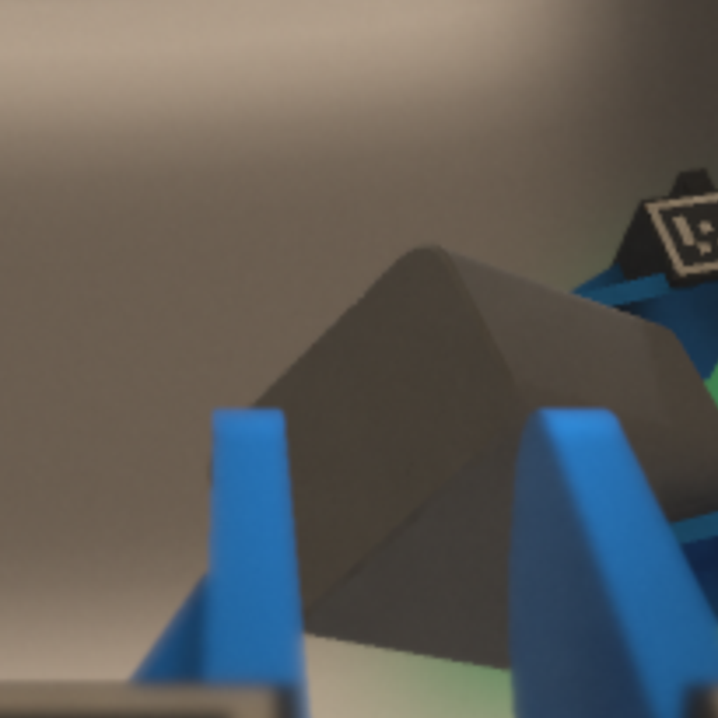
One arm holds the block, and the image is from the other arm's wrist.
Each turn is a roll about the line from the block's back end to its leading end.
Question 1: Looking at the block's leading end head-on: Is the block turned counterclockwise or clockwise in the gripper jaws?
Counterclockwise
